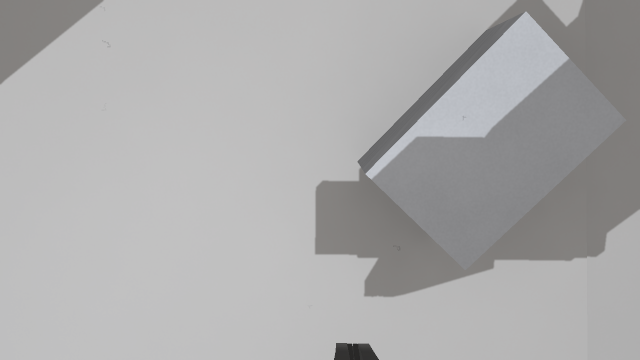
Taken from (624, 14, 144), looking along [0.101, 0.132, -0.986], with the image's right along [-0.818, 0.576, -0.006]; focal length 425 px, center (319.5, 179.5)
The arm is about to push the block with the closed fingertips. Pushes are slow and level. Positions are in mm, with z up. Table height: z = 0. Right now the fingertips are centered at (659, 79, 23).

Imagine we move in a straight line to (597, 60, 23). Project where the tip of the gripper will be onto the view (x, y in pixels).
(489, 187)

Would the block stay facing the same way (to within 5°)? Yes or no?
No

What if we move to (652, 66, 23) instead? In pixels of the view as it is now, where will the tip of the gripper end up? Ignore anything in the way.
(345, 304)

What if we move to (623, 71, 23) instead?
(435, 266)
